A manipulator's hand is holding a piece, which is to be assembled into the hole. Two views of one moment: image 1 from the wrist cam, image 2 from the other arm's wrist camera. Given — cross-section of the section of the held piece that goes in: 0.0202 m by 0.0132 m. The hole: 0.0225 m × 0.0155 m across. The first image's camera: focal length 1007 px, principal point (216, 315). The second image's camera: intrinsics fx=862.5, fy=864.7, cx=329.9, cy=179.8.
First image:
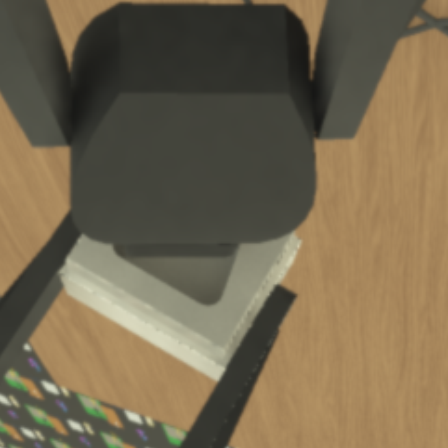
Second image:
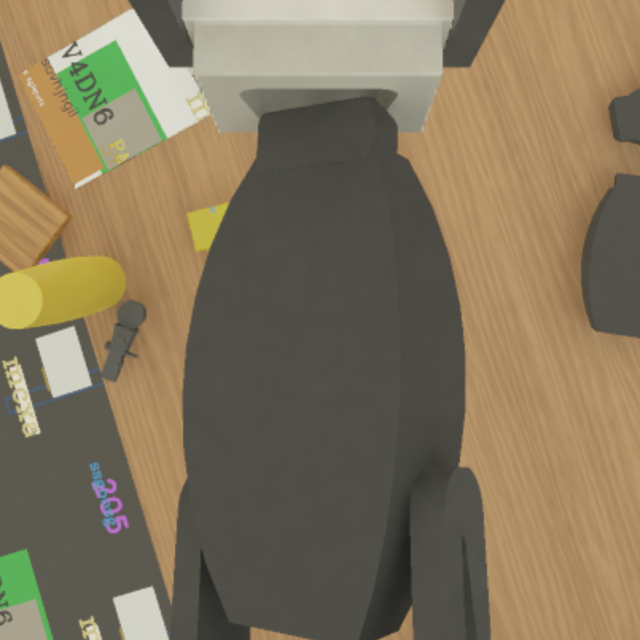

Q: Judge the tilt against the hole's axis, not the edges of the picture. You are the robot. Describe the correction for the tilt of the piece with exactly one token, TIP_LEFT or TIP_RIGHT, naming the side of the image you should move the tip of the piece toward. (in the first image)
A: TIP_RIGHT
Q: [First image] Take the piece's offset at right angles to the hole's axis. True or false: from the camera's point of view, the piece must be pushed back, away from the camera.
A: False
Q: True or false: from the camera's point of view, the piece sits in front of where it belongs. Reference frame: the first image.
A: False
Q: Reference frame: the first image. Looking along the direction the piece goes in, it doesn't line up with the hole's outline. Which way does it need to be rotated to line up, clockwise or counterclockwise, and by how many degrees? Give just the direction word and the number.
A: clockwise 32
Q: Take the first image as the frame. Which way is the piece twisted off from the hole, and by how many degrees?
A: Counterclockwise, 32°
